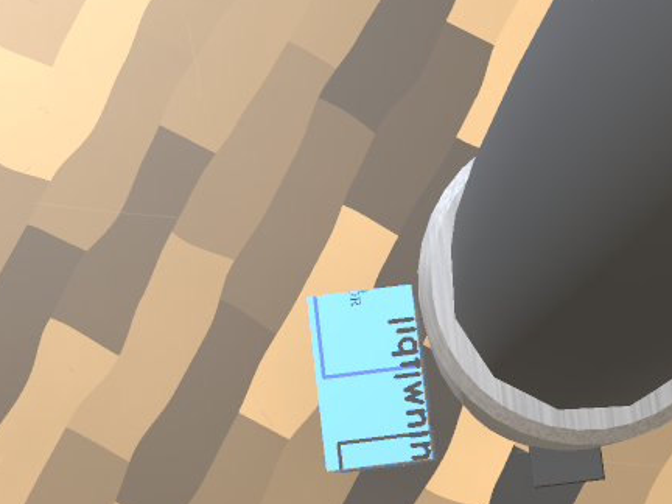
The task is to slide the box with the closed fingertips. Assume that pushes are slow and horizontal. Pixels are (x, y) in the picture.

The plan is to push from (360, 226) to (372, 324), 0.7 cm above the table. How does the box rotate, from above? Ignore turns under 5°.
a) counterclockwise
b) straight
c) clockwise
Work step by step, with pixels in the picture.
In the picture, it goes mostly down.
The center of mass is at (375, 384). Projected to the push's height, it's at (380, 388).
The push's line passes through the center of mass.
Pushing down, through the center of mass, slides it with almost no turn.
Answer: b
